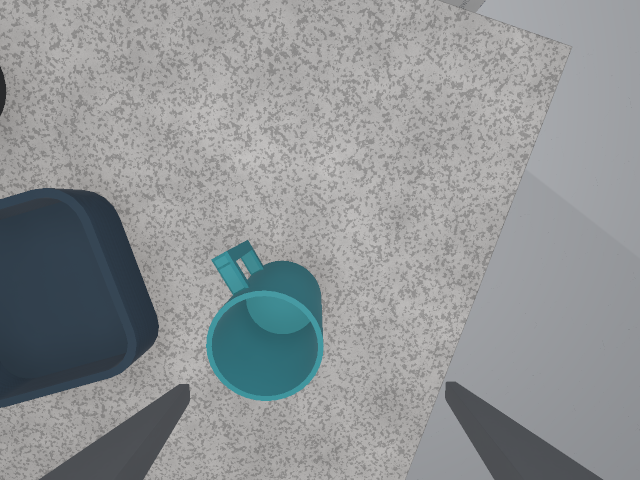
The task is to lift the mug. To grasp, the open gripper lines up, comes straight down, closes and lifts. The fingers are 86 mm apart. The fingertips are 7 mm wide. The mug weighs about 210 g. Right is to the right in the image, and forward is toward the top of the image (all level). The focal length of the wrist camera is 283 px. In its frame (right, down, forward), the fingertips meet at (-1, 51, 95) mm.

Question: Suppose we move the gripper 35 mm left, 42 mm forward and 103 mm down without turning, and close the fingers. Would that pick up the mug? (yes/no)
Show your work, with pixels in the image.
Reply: Open fingertips: (201, 233) and (328, 233)
Their height above the table: 69 mm
Way in: clear.
Between the pads: nothing. They close 7 mm to the side of it.
Answer: no

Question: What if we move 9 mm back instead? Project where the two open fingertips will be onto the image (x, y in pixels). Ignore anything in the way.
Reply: (191, 416) and (443, 414)

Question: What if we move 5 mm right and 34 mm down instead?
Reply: (234, 342) and (423, 341)

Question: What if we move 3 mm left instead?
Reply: (179, 392) and (435, 389)

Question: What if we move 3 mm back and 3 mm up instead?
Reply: (185, 406) and (449, 403)

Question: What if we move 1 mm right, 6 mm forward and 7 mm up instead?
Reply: (180, 388) and (459, 385)

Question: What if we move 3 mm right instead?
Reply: (200, 391) and (455, 389)

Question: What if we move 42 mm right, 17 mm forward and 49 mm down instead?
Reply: (316, 295) and (486, 294)

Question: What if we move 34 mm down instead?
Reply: (223, 342) and (411, 340)
